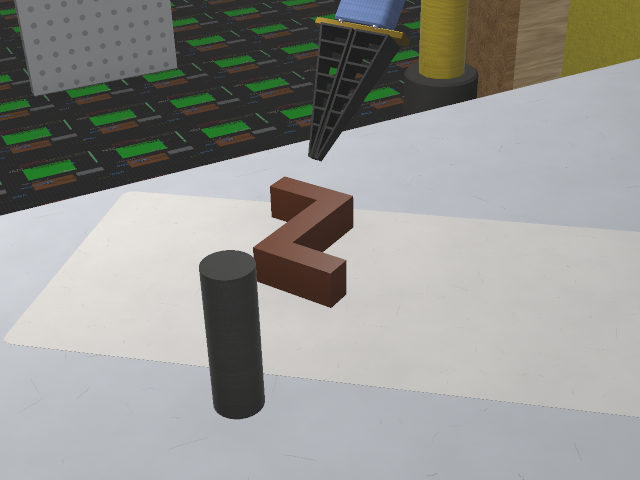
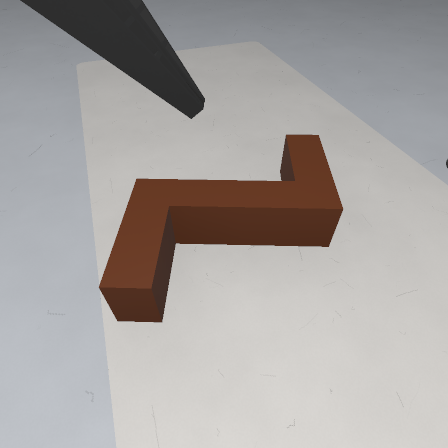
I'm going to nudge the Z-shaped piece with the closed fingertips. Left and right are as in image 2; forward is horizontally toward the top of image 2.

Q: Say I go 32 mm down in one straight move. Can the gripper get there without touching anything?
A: Yes.
